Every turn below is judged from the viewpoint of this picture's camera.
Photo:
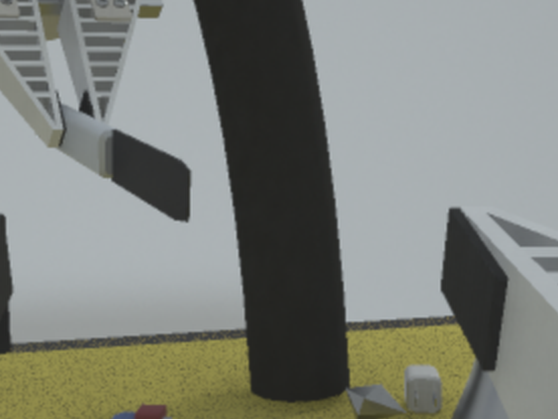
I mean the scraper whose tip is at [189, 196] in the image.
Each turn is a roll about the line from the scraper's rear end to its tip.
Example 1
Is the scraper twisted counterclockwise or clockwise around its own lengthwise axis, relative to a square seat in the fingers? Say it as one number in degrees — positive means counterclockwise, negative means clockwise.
2
